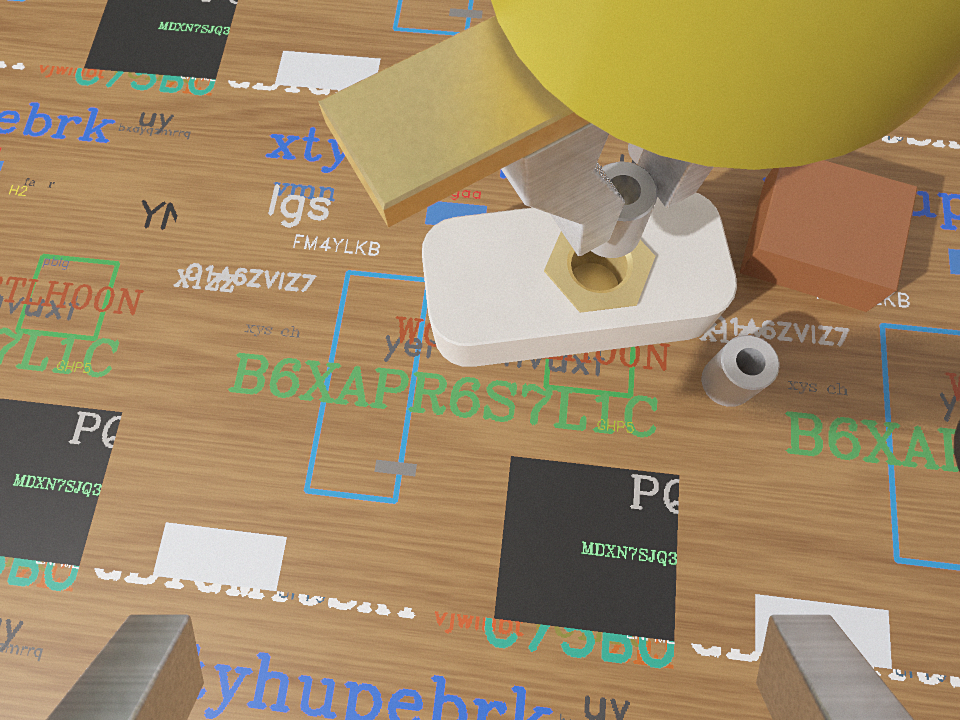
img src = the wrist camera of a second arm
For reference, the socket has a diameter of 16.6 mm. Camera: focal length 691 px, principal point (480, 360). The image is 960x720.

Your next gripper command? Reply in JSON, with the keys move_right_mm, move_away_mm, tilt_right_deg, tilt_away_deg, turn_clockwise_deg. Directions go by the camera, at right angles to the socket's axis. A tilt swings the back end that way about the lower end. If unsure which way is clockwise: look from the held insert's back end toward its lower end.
{"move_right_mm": 0.0, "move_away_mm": 0.0, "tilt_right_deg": 0, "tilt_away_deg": 0, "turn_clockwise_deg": 0}
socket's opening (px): (599, 262)
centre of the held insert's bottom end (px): (610, 230)
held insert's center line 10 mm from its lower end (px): (616, 210)
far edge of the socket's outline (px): (607, 238)
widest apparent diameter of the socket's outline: 57 px
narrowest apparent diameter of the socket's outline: 51 px
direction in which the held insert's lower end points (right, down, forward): [0.02, 0.30, 0.95]
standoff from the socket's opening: 19.7 mm
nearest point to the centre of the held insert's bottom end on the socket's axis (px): (610, 230)
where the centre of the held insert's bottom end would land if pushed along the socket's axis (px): (599, 262)
